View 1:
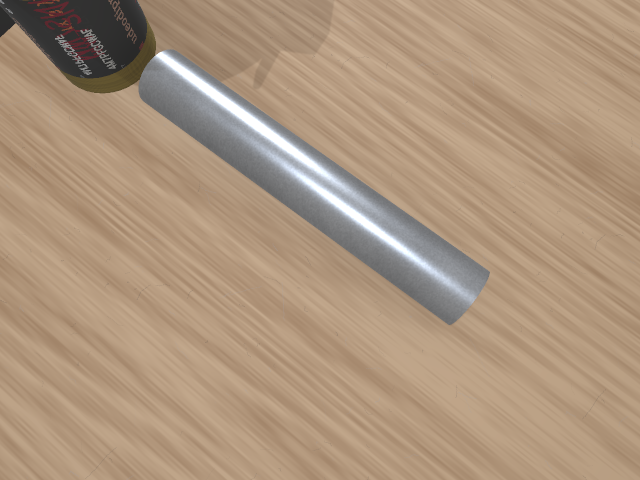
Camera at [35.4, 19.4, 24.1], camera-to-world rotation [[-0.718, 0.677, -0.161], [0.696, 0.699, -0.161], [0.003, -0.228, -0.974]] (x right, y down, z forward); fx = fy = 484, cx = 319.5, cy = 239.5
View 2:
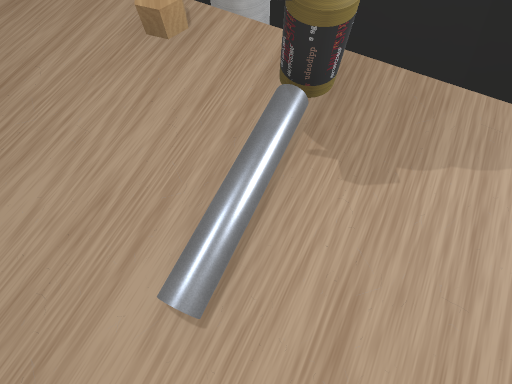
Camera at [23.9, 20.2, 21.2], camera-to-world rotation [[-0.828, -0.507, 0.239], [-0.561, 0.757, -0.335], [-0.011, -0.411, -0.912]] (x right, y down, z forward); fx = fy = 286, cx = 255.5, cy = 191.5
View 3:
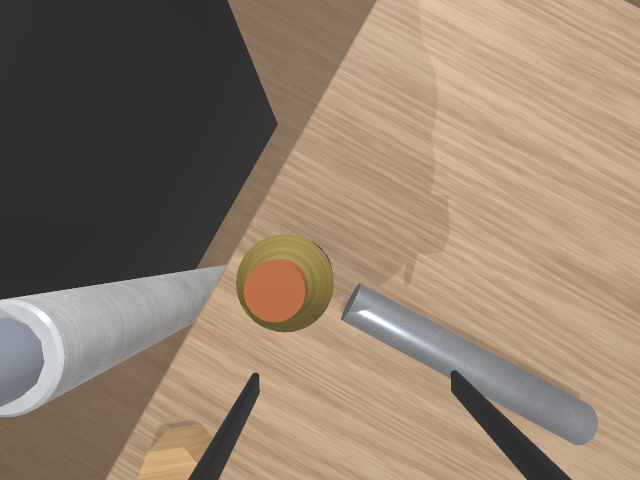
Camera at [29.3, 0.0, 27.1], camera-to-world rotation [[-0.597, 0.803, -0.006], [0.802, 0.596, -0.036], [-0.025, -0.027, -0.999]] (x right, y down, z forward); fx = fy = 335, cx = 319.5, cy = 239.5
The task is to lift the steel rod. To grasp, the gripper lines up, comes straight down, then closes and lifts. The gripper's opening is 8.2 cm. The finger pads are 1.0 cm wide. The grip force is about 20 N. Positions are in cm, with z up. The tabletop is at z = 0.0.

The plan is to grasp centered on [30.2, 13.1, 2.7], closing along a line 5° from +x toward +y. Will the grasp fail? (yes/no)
yes

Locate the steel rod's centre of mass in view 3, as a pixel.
[463, 361]
